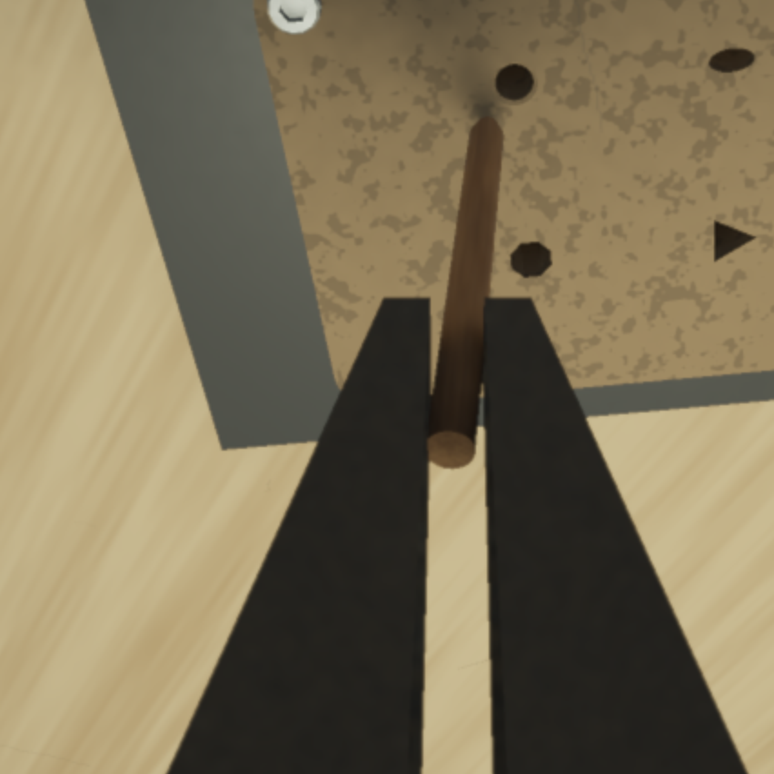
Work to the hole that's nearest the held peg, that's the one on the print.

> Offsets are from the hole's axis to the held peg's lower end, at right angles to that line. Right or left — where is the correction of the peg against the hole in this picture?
Right
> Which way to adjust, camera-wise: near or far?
Near.
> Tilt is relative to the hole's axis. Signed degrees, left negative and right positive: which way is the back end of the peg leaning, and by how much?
-5°
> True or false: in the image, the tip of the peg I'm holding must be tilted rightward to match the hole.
False
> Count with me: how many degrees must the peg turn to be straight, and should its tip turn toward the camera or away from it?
2 degrees, away from the camera.
